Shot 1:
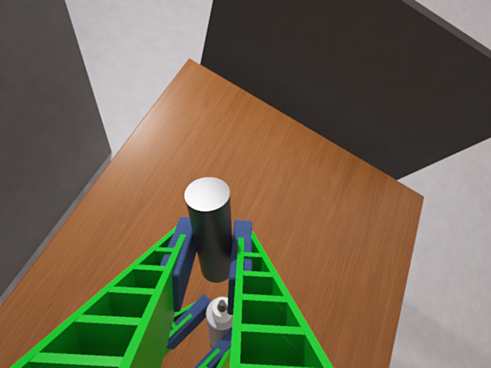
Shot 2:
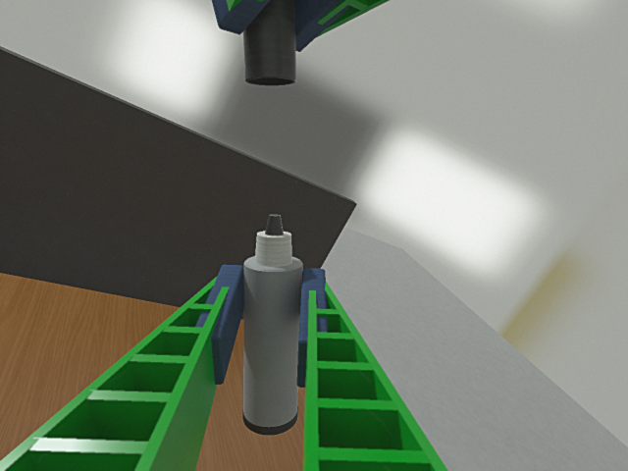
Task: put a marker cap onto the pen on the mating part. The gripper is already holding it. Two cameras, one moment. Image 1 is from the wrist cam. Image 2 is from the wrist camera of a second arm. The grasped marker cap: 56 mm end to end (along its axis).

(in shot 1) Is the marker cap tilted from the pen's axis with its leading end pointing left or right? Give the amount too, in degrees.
2° right
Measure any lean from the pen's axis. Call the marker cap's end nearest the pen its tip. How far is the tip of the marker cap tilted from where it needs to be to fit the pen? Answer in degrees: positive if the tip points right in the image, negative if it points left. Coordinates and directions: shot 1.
+2°
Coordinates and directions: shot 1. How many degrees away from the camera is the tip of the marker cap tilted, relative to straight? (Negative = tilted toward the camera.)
-2°
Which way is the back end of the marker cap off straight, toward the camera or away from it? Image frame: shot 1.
Away from the camera, by 2°.
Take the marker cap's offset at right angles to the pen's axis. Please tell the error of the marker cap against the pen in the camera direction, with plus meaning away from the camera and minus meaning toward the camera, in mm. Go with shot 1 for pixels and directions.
+1 mm
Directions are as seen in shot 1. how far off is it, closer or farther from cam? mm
farther, 1 mm
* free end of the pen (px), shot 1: (221, 302)
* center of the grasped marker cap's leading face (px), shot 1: (217, 267)
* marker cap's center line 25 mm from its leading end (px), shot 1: (213, 239)
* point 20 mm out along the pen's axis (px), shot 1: (221, 289)
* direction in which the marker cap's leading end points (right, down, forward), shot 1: [0.00, 0.69, 0.72]
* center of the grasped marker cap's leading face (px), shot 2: (271, 81)
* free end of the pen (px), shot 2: (274, 215)
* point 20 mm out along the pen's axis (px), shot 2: (275, 156)
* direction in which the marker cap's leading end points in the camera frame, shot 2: [0.01, 0.98, 0.22]
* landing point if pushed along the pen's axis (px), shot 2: (268, 215)
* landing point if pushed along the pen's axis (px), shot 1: (219, 300)
